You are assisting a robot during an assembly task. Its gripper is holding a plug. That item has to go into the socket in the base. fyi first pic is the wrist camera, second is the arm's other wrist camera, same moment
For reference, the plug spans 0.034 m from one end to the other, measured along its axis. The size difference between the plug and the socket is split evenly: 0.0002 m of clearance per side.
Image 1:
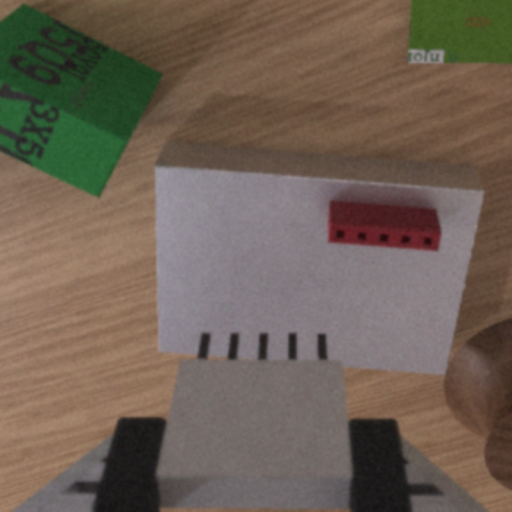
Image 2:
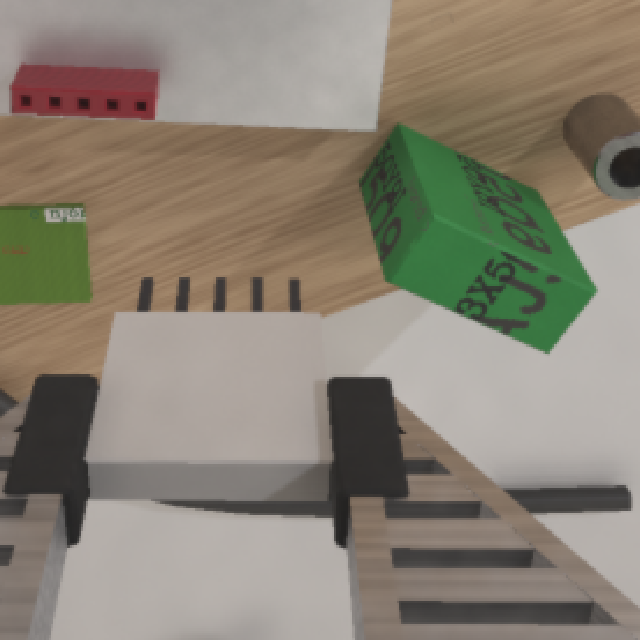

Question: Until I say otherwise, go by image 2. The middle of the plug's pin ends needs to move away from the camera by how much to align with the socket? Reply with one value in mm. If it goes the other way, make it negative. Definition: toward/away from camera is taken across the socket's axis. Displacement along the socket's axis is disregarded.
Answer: -3.2
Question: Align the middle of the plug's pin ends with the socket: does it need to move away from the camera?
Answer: No
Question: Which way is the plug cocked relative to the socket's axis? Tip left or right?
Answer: Right
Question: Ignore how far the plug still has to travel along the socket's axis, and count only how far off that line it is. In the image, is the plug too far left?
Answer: No
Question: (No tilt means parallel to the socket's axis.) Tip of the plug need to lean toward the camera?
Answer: No
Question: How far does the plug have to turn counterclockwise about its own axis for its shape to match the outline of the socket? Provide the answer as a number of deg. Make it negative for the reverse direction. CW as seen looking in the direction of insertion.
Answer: -4
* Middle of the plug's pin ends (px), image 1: (263, 336)
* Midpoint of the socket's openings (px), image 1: (384, 238)
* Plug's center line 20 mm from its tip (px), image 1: (258, 418)
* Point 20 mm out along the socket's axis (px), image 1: (390, 291)
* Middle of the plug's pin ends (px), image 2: (221, 281)
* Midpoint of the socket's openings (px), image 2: (82, 104)
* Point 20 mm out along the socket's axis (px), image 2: (66, 157)
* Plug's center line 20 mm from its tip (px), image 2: (214, 386)
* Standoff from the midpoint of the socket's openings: 43.7 mm
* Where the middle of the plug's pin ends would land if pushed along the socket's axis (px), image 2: (220, 139)
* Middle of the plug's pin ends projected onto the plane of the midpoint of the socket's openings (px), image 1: (278, 208)
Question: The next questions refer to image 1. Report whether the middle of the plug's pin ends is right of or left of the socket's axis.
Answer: Left
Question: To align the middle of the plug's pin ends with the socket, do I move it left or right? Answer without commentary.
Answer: Right
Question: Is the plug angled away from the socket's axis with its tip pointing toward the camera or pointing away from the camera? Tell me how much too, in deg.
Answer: 3° away
